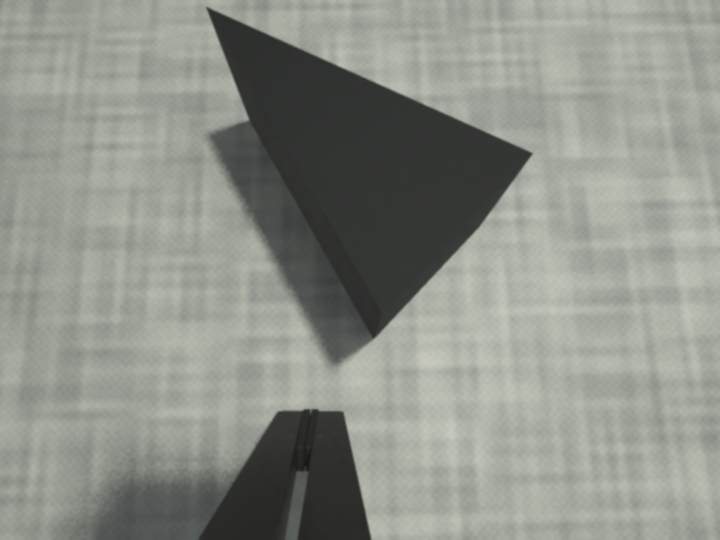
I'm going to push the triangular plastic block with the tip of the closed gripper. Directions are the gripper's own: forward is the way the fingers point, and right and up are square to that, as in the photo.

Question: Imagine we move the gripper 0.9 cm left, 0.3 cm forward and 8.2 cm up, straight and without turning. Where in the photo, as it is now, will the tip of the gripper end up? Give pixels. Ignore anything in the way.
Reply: (263, 37)

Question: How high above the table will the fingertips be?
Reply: 3.6 cm

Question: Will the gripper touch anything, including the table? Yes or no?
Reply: Yes

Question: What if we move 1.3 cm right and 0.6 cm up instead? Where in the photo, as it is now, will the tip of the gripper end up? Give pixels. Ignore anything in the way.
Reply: (367, 396)
